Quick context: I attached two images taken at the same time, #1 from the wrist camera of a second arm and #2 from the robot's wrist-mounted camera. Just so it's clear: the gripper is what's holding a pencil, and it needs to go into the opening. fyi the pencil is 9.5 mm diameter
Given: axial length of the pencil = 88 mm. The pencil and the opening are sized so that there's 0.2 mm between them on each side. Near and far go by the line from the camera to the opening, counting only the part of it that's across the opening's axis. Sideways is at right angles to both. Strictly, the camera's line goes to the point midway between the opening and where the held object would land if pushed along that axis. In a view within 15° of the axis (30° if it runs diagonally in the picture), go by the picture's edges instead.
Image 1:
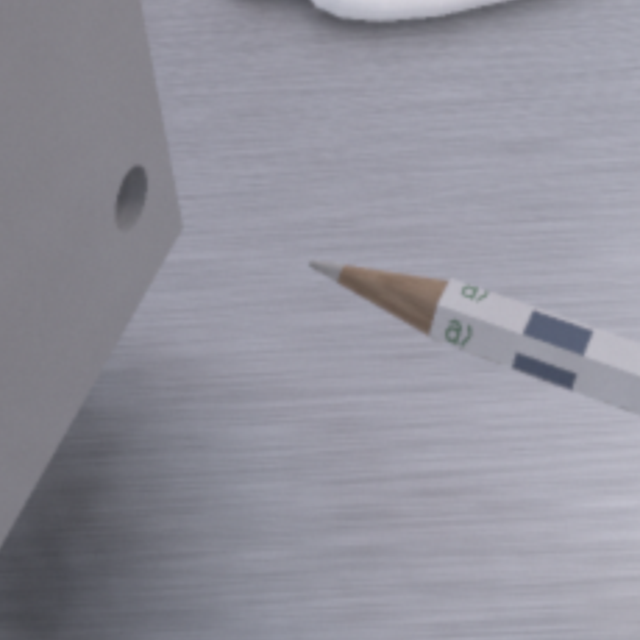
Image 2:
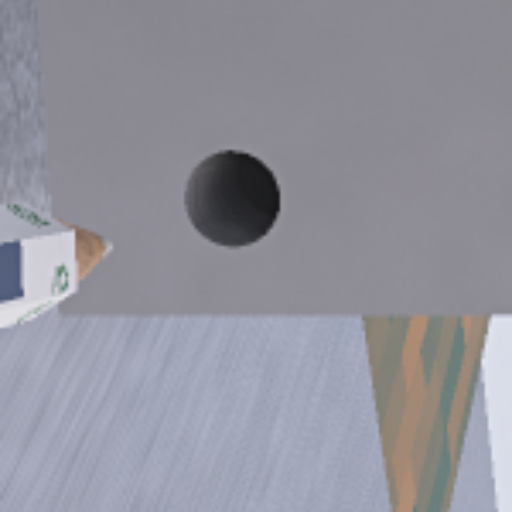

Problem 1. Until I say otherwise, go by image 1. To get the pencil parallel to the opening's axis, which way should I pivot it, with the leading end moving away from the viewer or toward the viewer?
toward
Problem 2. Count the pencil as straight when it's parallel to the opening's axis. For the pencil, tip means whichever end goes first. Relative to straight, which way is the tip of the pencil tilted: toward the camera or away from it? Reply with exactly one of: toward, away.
away
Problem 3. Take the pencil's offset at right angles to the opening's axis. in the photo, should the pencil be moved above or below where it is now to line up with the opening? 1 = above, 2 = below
1
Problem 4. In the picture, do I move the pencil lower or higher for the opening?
Move it higher in the picture.
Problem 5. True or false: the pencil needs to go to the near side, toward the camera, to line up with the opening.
True
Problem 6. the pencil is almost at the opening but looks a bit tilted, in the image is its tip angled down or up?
its tip is angled up.
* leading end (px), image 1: (310,263)
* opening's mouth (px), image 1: (131,198)
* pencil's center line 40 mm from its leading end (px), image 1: (592,363)
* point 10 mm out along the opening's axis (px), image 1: (195,215)
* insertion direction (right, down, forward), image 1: [-0.93, -0.26, 0.26]
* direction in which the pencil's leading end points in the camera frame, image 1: [-0.89, -0.33, 0.31]
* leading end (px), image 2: (108,244)
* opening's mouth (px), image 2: (231,199)
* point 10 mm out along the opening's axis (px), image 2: (204,213)
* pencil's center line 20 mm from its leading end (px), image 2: (25,261)
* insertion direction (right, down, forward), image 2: [0.45, -0.18, 0.88]
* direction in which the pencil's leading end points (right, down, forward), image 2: [0.45, -0.09, 0.89]
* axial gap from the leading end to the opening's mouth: 27.1 mm
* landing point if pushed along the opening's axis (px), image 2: (194,202)
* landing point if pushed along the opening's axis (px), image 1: (136,216)
